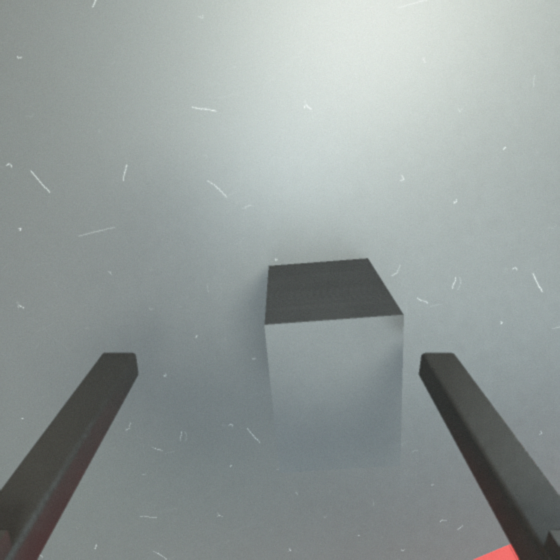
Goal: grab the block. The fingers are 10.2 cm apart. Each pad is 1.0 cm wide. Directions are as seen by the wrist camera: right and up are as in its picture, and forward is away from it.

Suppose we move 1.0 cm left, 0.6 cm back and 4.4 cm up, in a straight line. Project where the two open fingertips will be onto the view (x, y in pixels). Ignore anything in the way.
(104, 239) and (395, 239)

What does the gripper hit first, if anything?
Nothing

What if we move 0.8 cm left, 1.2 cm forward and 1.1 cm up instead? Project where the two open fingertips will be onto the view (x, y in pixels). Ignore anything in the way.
(127, 329) and (386, 329)

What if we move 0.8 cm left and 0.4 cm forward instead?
(121, 360) and (394, 360)

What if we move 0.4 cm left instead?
(127, 362) and (406, 362)
